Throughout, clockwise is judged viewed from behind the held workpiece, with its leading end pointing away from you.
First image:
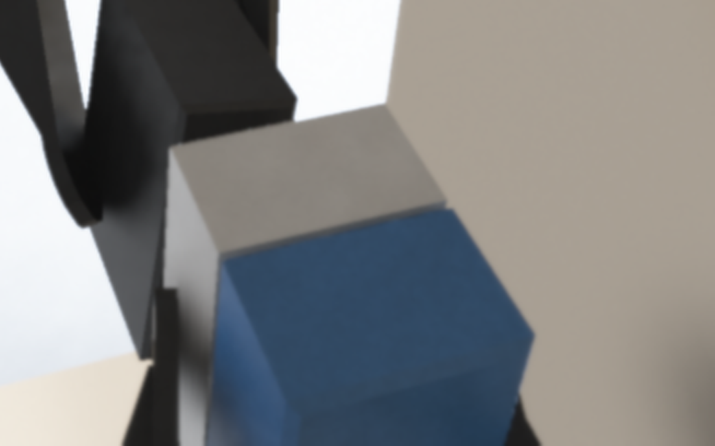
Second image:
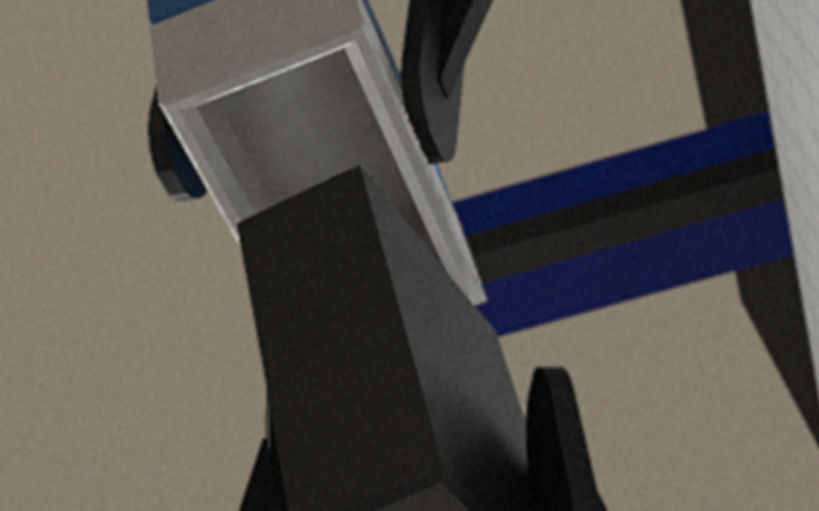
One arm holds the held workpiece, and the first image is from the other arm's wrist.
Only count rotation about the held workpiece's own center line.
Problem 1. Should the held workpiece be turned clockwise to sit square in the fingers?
Yes
